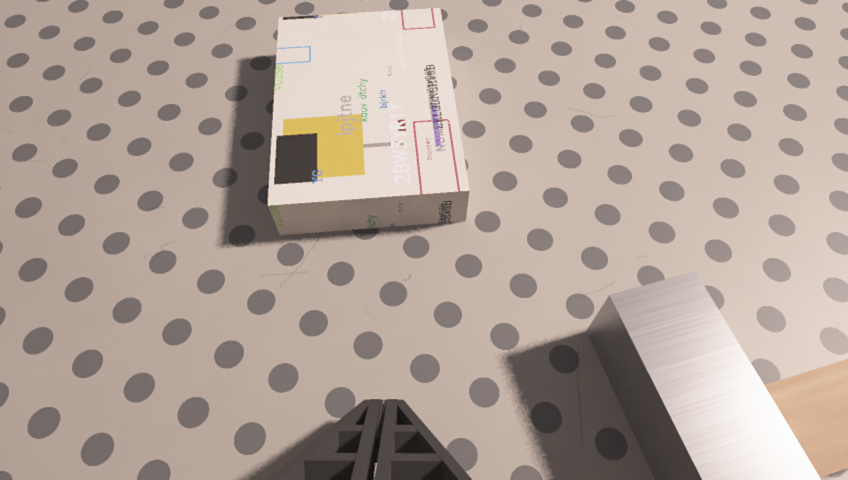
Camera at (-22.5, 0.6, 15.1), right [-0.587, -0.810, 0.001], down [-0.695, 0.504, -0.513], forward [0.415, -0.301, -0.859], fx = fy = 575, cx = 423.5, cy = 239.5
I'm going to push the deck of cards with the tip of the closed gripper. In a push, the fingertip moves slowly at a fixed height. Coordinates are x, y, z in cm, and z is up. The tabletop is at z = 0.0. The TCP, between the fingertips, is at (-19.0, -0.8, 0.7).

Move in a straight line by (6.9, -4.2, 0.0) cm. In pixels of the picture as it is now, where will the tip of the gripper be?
(372, 156)

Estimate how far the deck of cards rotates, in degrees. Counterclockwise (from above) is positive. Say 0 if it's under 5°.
0
